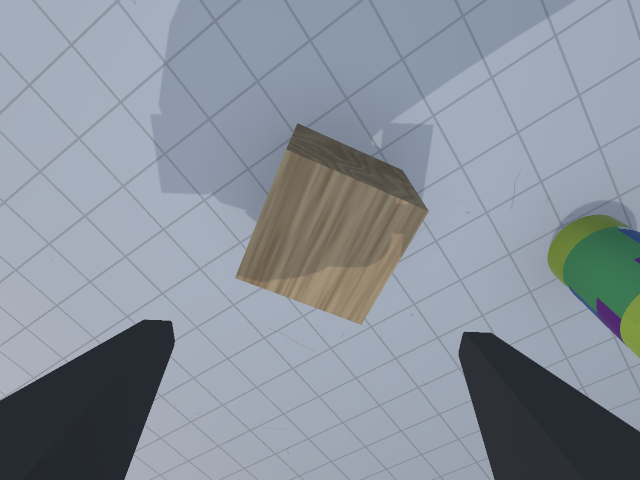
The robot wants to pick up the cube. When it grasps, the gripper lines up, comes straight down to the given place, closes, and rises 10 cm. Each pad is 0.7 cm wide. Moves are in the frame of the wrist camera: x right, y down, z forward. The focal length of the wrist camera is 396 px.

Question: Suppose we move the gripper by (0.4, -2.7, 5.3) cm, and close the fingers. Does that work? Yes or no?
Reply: Yes

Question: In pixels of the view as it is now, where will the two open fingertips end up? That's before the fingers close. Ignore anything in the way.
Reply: (232, 232) and (421, 239)

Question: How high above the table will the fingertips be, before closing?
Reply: 4.5 cm

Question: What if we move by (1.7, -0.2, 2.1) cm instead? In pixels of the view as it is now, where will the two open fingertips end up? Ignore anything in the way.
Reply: (252, 308) and (489, 317)

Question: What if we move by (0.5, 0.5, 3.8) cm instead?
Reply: (227, 321) and (436, 329)

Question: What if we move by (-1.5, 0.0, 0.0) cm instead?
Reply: (114, 331) and (401, 342)
